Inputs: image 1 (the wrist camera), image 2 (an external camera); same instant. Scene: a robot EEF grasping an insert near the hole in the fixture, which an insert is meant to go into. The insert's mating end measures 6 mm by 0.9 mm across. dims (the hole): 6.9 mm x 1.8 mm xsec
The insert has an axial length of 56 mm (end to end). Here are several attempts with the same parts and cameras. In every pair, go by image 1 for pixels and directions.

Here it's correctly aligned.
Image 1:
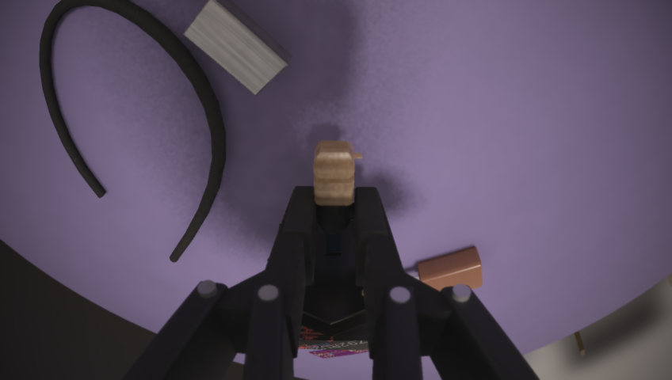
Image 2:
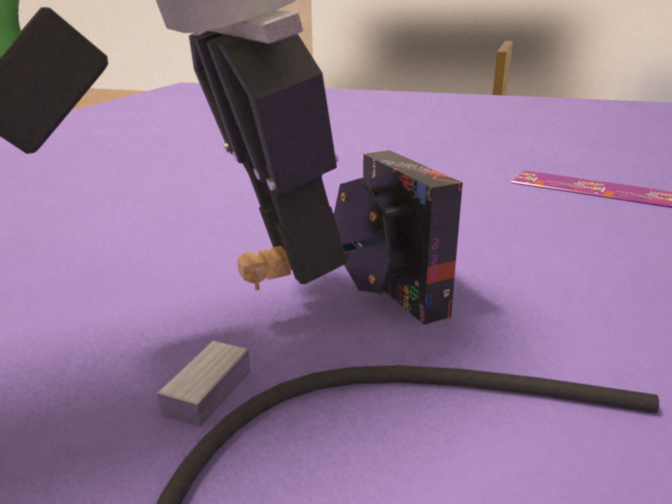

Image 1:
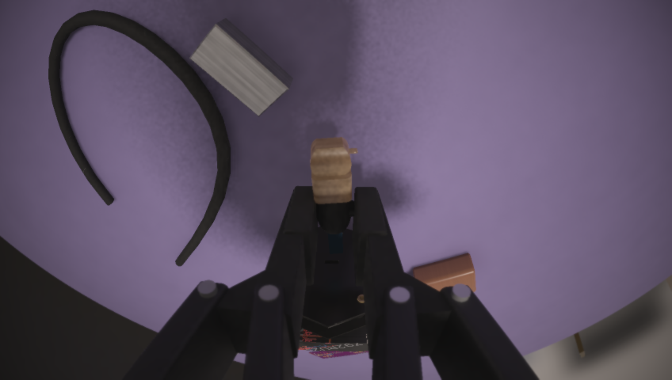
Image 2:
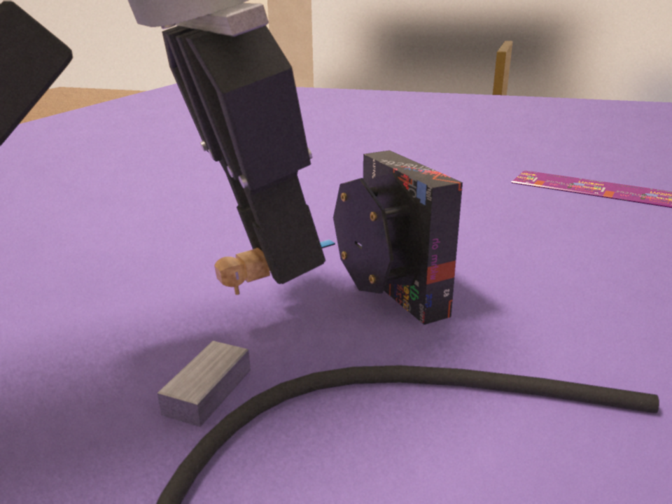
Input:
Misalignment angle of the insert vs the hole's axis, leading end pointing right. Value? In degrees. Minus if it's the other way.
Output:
+3
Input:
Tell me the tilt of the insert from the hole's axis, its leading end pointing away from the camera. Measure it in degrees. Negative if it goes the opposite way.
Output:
-3
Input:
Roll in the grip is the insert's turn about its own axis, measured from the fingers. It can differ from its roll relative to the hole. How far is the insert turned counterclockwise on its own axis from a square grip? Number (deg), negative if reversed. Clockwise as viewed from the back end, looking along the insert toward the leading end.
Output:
+4
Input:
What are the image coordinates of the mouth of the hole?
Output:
(331, 261)
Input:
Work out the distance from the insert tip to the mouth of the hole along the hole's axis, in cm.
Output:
1.26

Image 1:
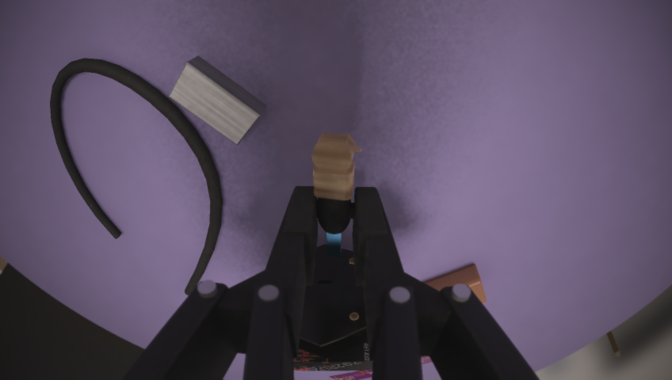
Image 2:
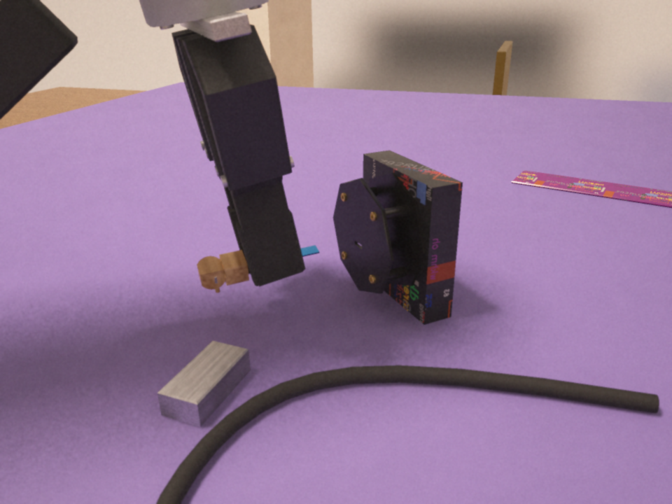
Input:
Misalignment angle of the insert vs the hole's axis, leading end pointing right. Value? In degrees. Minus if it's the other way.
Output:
-6
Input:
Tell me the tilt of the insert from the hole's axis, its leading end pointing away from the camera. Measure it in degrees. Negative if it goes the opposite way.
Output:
-3
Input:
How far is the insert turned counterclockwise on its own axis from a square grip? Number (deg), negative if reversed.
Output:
-10
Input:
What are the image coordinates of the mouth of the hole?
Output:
(324, 281)
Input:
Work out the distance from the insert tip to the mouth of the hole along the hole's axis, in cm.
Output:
1.86
